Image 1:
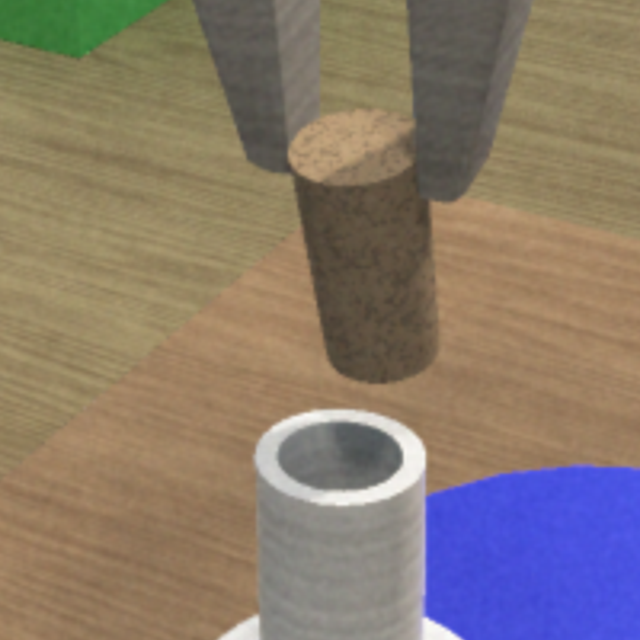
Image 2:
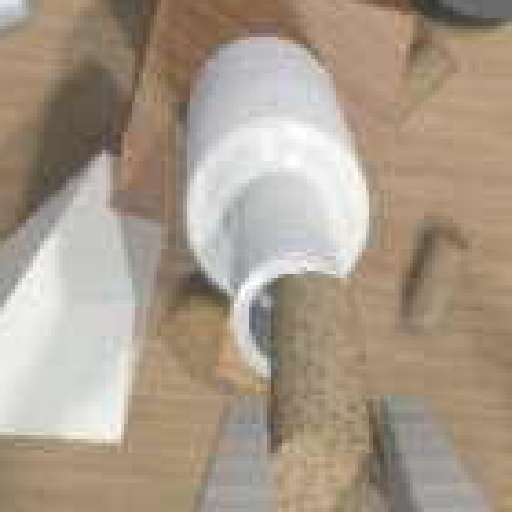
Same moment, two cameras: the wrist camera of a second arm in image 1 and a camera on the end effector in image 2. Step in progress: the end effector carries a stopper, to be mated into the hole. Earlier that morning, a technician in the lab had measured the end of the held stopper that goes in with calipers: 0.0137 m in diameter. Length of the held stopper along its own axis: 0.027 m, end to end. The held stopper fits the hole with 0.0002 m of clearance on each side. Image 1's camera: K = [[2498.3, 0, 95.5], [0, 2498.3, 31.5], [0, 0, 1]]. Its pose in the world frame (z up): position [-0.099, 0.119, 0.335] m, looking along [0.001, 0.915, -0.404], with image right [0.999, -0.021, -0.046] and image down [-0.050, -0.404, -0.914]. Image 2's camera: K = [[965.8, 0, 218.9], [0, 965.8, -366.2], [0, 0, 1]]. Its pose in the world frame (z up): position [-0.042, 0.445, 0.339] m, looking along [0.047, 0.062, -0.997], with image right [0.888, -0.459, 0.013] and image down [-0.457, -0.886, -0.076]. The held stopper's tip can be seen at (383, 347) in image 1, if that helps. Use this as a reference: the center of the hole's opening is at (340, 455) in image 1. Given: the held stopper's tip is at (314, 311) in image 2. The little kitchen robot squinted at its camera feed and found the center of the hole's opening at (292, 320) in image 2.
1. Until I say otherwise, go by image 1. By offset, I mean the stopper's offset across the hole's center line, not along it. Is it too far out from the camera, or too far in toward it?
Too far out from the camera, 6.1 mm.

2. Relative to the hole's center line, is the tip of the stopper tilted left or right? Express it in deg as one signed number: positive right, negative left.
6

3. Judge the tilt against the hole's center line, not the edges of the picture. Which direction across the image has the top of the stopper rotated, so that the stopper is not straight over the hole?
Left

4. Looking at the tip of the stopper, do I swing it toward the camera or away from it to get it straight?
Toward

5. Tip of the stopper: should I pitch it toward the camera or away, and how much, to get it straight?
Toward, 7°
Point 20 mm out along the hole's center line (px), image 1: (339, 298)
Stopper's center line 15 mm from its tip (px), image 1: (368, 238)
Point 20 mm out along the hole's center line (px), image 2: (305, 412)
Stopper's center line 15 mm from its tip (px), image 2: (320, 398)
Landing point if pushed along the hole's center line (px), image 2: (306, 270)
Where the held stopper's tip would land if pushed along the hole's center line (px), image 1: (383, 425)

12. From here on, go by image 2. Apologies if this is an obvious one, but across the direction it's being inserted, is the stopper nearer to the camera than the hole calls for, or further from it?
nearer

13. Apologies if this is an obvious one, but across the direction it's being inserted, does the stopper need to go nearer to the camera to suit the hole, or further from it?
further

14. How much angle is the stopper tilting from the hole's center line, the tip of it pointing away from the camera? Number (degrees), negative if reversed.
-8
